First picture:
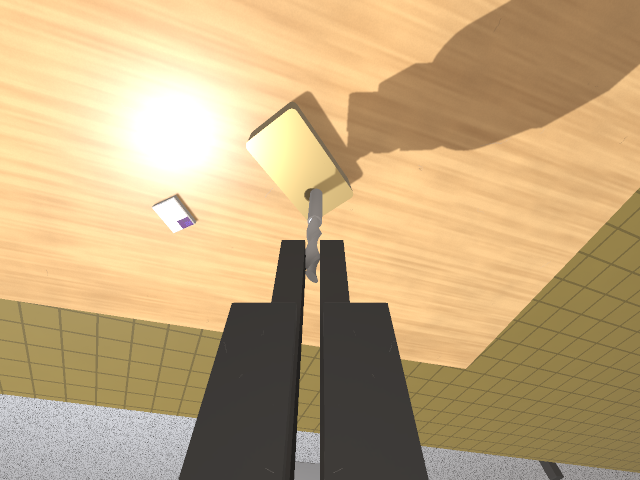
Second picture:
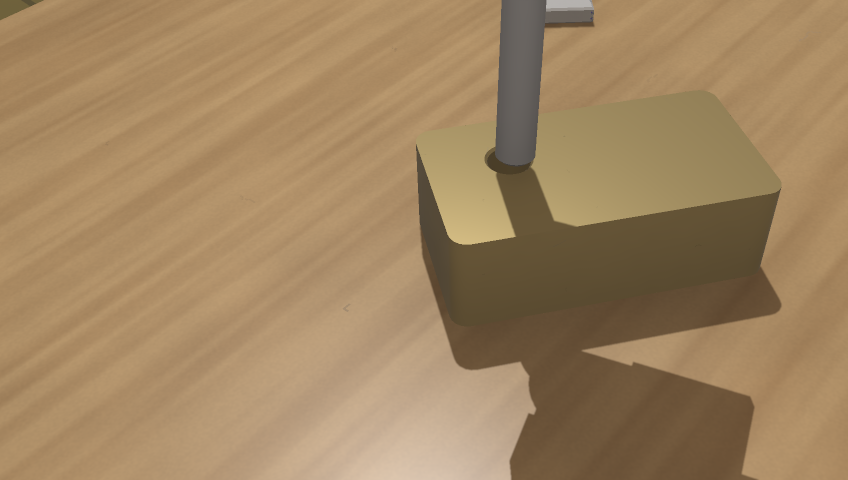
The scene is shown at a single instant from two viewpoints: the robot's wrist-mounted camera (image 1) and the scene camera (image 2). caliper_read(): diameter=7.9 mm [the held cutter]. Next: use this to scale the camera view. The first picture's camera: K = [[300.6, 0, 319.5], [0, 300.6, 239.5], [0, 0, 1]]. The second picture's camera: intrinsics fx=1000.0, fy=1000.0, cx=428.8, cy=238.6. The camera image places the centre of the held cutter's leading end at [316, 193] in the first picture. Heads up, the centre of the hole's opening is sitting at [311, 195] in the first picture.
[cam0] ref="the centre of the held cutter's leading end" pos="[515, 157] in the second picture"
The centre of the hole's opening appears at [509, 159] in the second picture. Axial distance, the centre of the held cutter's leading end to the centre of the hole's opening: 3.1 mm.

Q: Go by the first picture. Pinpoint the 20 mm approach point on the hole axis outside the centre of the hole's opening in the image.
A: [313, 209]

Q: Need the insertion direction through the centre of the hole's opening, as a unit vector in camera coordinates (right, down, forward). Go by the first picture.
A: [-0.06, -0.55, 0.83]

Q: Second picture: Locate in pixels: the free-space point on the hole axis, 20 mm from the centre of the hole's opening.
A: [511, 74]

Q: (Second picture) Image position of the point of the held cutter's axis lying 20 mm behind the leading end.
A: [520, 66]

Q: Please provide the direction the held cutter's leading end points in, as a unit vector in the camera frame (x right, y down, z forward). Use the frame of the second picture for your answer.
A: [0.00, 0.79, 0.61]

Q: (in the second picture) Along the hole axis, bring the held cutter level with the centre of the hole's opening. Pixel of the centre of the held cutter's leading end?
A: [514, 169]

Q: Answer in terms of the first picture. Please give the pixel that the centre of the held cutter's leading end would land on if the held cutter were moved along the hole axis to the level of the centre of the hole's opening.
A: [316, 191]

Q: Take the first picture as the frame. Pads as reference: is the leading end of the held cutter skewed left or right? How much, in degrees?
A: 0.8 degrees right

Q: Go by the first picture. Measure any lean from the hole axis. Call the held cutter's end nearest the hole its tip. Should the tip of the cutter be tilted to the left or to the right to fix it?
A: The tip should be tilted to the left.

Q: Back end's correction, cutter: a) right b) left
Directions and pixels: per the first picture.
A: a

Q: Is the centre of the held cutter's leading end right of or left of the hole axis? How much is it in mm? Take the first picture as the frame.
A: 3.1 mm right

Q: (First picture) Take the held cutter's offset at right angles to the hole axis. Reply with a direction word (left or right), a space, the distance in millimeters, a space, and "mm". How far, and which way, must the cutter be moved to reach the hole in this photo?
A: left 3.1 mm

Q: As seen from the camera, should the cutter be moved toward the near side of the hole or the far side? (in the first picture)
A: far

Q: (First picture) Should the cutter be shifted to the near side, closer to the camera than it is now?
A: No

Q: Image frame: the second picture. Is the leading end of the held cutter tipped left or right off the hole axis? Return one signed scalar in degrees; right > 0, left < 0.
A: -1.0

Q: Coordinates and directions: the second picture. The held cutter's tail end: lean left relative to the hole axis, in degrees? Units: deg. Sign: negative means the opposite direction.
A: -1.0
